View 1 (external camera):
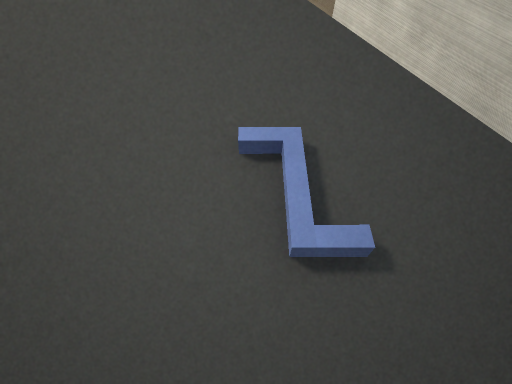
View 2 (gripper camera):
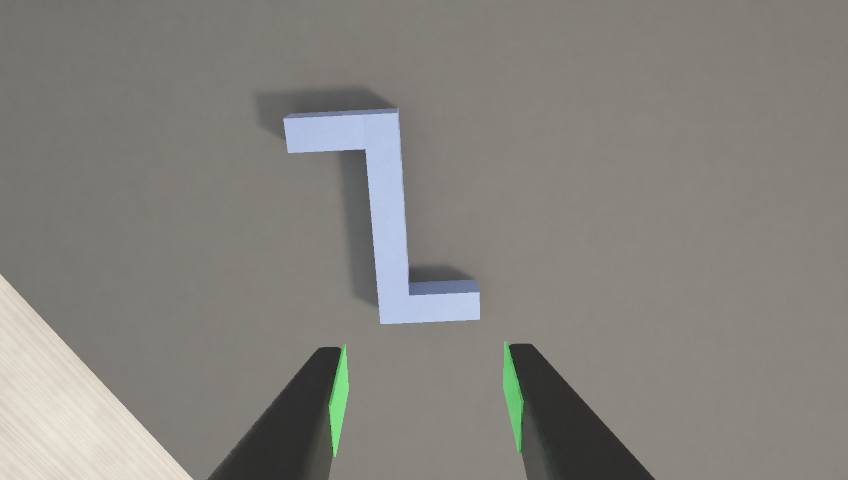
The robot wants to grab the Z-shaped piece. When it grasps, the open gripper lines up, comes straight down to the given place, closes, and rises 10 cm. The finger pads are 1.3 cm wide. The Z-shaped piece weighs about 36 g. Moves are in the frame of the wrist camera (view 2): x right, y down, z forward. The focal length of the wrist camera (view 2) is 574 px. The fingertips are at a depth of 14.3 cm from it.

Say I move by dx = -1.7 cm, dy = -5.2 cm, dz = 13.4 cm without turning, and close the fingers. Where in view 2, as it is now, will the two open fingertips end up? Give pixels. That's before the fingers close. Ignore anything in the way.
(348, 197) and (429, 196)

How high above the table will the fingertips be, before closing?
0.5 cm

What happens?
It's held firmly, and lifts cleanly.
